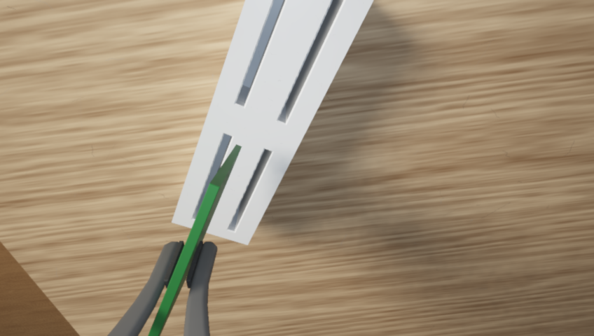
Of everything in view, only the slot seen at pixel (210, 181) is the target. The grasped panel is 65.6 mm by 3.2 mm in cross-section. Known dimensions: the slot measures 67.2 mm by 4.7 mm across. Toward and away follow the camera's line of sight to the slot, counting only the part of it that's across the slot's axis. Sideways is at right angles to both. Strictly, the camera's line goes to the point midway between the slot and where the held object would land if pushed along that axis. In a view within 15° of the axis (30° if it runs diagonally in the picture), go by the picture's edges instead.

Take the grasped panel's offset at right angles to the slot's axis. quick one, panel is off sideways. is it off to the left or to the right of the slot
to the right
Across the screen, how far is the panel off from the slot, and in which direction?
6.2 mm to the right
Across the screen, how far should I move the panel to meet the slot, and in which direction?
6.2 mm to the left
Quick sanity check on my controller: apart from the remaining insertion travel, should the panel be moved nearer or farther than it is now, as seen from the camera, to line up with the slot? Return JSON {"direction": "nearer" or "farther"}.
{"direction": "farther"}
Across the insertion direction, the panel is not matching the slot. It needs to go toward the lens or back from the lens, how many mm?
Back from the lens, 6.5 mm.
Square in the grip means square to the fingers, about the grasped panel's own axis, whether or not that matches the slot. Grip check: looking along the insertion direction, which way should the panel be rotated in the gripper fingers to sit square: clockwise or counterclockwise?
Counterclockwise
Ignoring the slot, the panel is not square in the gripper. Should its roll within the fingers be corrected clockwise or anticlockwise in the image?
Anticlockwise
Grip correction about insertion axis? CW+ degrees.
-22.9°
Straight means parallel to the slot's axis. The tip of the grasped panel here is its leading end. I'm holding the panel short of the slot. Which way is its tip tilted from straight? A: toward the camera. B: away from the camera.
B
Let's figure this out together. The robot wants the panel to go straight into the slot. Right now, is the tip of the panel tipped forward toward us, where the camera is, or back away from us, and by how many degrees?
Back away from us, 19.6 degrees.
